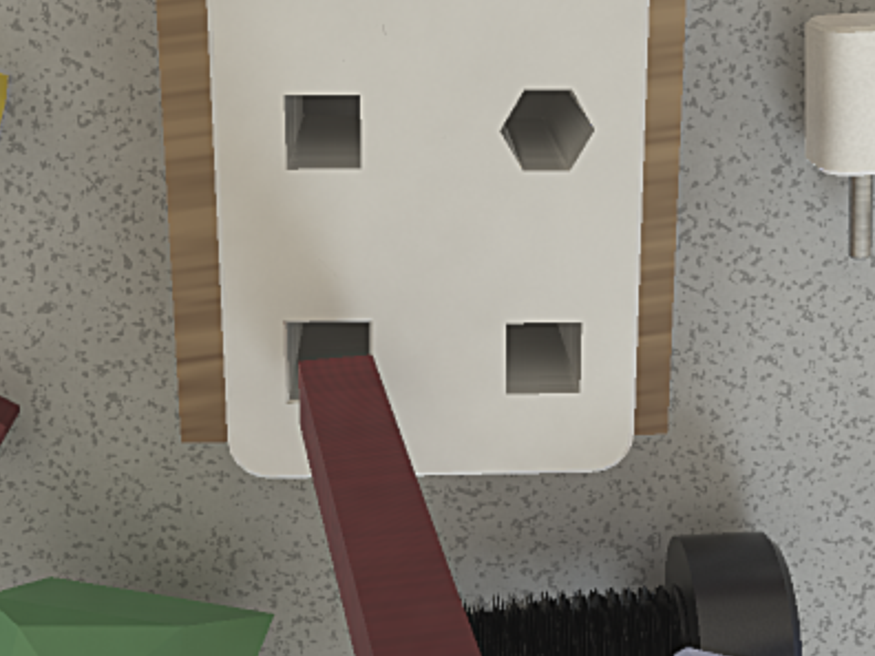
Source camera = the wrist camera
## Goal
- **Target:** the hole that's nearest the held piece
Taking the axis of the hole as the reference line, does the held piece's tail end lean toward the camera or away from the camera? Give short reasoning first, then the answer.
Tip at [335, 388]
50 mm back along its center line: [400, 610]
If it were straight, that would be at [316, 563]
The difference has a component of 44.0 px away from the camera
At about 8.43 px/mm, that's 44.0 / 8.43 = 5.2 mm
Its tail end leans asin(5.2 / 50) = 6° that way, so its tip points toward the camera
Final answer: Away
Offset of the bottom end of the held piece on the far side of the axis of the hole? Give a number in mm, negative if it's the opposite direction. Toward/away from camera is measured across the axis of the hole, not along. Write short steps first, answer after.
Tip at [335, 388], hole at [329, 361]
Gap along the axis ≈ 5.0 mm
Pushed straight in, it lands at [336, 375]
Its miss has a component of 12.7 px away from the camera
Scale that way ≈ 6.62 px/mm
Offset = 12.7 / 6.62 = 1.9 mm
Final answer: 1.9
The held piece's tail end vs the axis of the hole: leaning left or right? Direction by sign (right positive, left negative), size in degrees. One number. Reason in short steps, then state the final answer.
Tip at [335, 388]
50 mm back along its center line: [400, 610]
If it were straight, that would be at [316, 563]
The difference has a component of 89.6 px right
At about 9.39 px/mm, that's 89.6 / 9.39 = 9.5 mm
Its tail end leans asin(9.5 / 50) = 11° that way, so its tip points left
Final answer: 11
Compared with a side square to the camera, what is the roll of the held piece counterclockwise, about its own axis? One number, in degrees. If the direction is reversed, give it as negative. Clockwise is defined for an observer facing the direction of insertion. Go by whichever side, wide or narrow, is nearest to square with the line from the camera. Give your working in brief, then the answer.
Across its tip, its midline runs from [303, 391] to [367, 385]
Square to the camera, that would run from [304, 397] to [366, 379]
So it's rolled about 13° clockwise
Final answer: -13
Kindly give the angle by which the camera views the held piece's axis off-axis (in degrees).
30°
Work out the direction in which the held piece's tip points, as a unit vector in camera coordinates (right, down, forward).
[-0.22, -0.39, 0.89]
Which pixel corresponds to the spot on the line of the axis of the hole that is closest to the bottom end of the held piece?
[327, 374]
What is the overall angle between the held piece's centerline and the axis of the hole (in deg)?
13°
